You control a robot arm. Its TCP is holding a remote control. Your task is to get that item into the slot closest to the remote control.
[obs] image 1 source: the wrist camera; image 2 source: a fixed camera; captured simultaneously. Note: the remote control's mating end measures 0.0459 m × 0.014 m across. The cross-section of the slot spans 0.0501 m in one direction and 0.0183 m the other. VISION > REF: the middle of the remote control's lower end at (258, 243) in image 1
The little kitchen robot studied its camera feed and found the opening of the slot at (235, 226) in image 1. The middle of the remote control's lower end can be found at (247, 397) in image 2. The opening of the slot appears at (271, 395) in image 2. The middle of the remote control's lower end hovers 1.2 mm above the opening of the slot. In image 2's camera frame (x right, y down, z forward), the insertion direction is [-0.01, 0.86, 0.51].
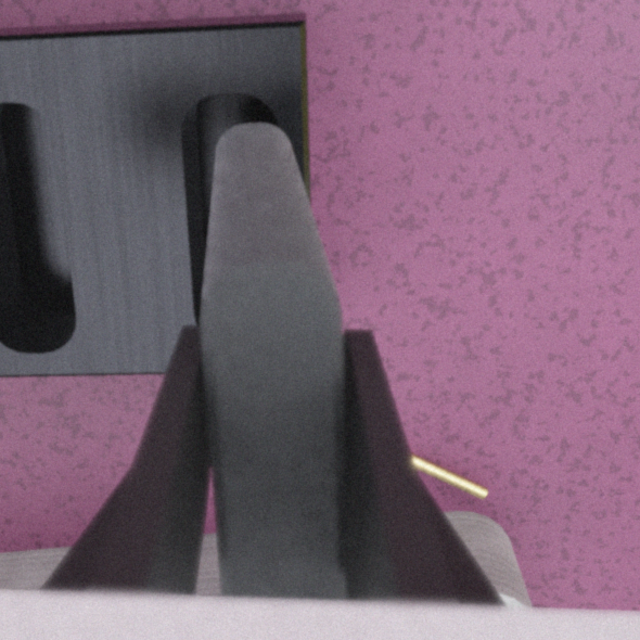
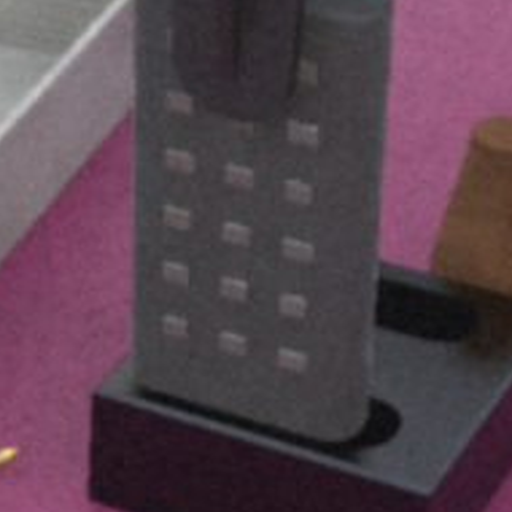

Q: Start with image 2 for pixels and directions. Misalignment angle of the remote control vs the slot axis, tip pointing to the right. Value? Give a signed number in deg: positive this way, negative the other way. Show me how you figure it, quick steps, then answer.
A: Tip at (247, 397)
50 mm back along its center line: (255, 171)
If it were straight, that would be at (263, 161)
The difference has a component of 7.5 px to the left
At about 5.68 px/mm, that's 7.5 / 5.68 = 1.3 mm
Its back end leans asin(1.3 / 50) = 1° that way, so its tip points to the right
Answer: 1
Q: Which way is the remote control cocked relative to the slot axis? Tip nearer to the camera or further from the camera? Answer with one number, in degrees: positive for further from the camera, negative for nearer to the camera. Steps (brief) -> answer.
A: If it were straight, the remote control would be seen about 57° from end-on
It's seen about 53° from end-on
Its back end leans 57 - 53 = 4° nearer to the camera, so its tip points further from the camera
Answer: 4
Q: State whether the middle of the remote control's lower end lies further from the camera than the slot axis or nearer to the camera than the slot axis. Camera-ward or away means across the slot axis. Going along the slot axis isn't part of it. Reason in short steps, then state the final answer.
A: Image 2: tip at (247, 397), slot at (271, 395)
Image 1: tip at (258, 243), slot at (235, 226)
Let g be the gap along the axis, d the offset away from image 2's camera, and s the offset to the right in image 2
s ≈ -4.5 mm
In image 2 it looks -0.6 mm out along the axis: 0.84 g + 0.55 d = -0.6
In image 1 it looks 5.1 mm across the axis (right is positive): -0.76 d - 0.65 s = 5.1
Solving: g = 1.2 mm, d = -2.9 mm
Answer: nearer
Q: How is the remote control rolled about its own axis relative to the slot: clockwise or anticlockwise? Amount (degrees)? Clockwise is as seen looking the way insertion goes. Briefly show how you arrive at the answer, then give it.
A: Across its tip, its midline runs from (142, 365) to (356, 429)
Matched to the slot, that would run from (142, 365) to (355, 430)
So it's rolled about 0°
Answer: 0°
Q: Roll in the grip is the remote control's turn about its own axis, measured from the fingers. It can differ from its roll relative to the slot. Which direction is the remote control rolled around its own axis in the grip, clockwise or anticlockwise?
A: anticlockwise
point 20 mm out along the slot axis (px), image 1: (226, 257)
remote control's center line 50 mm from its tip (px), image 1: (266, 339)
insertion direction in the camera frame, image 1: [0.07, -0.34, 0.94]
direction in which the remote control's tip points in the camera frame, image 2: [0.03, 0.82, 0.57]
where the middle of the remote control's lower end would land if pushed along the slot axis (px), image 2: (247, 402)
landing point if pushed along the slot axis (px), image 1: (258, 242)
